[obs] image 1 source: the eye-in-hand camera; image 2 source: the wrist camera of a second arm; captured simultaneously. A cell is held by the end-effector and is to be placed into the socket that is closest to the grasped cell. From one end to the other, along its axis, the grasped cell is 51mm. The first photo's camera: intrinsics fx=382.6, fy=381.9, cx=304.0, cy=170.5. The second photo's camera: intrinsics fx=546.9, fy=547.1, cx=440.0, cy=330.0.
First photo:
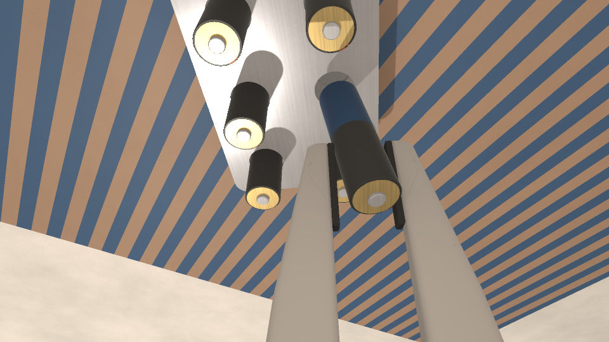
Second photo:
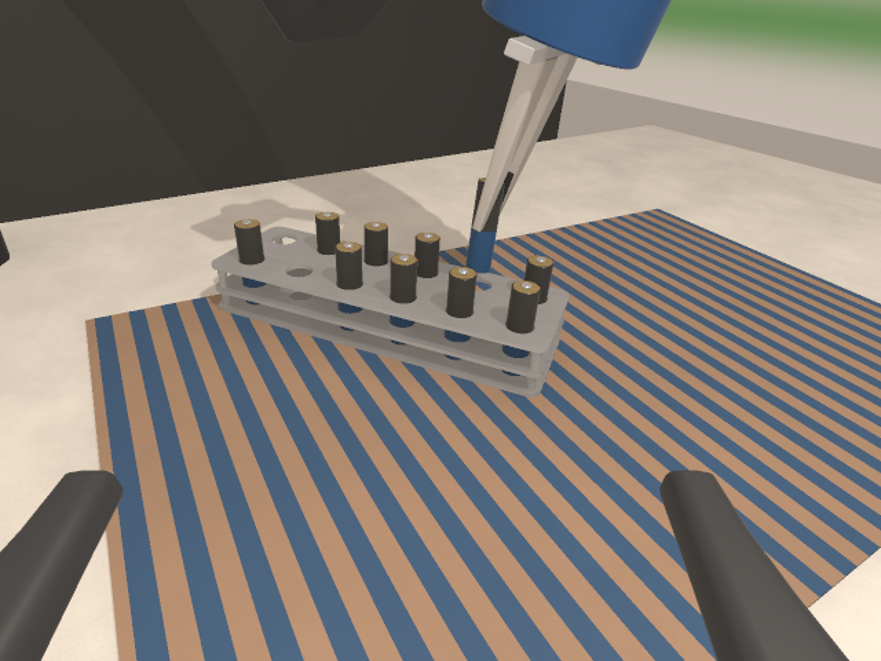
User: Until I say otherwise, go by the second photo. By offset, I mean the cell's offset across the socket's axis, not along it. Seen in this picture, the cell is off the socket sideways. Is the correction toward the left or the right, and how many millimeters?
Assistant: Toward the right, 1.4 mm

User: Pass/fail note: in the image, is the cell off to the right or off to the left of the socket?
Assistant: Off to the left

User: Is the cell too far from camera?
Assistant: Yes

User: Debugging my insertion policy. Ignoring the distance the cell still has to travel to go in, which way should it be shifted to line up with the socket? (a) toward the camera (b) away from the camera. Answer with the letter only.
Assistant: a

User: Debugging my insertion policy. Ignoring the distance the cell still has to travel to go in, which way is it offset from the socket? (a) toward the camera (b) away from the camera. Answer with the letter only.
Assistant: b

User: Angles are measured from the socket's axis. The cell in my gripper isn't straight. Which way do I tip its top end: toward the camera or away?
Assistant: Toward the camera.

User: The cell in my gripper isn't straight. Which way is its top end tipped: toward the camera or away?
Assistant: Away from the camera.

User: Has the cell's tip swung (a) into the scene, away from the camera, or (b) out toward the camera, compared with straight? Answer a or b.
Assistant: b

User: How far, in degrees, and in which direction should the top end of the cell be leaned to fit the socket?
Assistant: 3° to the left

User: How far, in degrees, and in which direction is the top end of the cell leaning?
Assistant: 3° to the right
